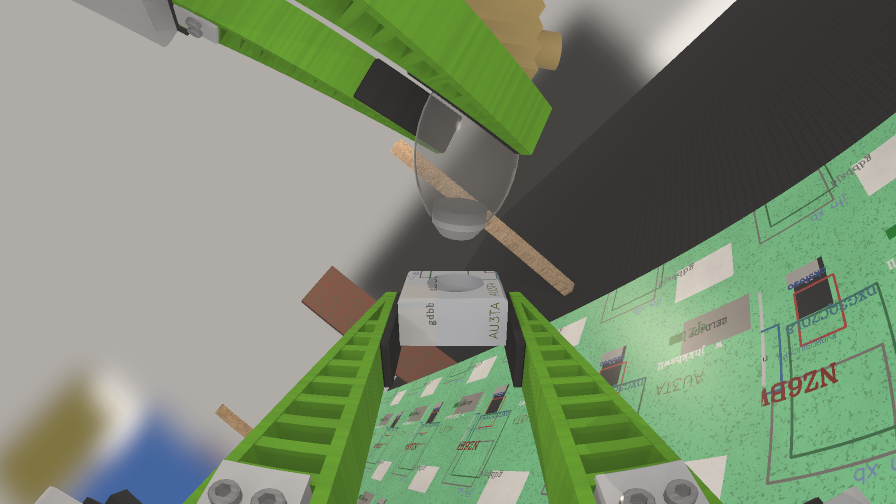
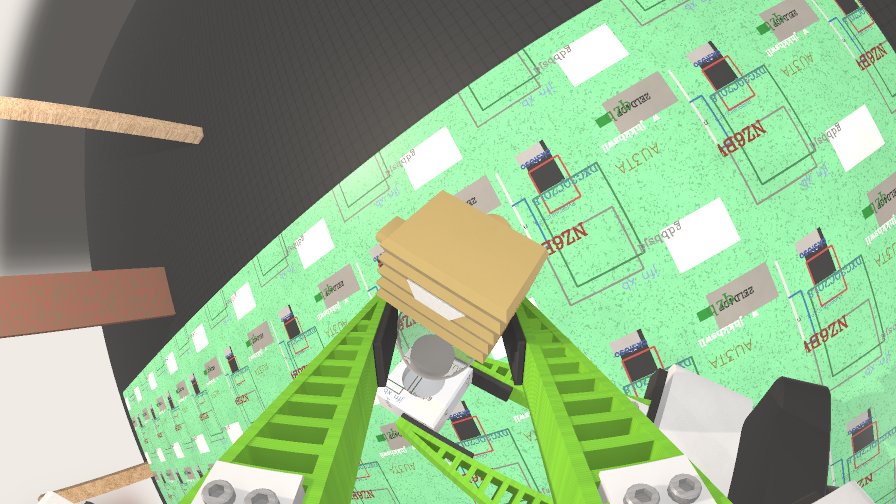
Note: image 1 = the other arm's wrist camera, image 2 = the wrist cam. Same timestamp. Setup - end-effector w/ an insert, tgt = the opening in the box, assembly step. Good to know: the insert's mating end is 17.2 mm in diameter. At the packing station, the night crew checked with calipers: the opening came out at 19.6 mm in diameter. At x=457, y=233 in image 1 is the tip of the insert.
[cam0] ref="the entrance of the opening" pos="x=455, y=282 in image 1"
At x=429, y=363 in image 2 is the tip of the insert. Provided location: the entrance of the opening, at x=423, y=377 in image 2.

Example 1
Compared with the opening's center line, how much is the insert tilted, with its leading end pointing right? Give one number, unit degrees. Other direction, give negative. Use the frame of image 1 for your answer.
-6
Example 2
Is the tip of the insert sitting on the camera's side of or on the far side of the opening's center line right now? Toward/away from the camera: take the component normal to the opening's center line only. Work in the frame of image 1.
camera's side
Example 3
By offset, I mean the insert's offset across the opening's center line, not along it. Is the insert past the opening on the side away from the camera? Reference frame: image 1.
No
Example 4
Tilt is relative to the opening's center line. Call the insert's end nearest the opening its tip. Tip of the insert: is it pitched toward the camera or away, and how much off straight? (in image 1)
Away, 10°
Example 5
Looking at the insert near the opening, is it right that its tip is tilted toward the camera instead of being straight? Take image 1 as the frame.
No
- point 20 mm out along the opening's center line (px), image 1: x=455, y=224
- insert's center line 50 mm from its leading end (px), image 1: x=474, y=74
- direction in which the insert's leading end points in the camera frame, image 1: [-0.10, 0.91, 0.39]
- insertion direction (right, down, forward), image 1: [0.00, 0.97, 0.23]
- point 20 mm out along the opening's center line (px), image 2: x=420, y=357
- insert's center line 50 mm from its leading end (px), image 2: x=454, y=292
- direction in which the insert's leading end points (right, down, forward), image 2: [-0.20, 0.68, 0.71]
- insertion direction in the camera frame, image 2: [0.00, 0.69, 0.72]
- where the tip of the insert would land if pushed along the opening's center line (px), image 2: x=431, y=381
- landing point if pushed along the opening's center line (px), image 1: x=457, y=285
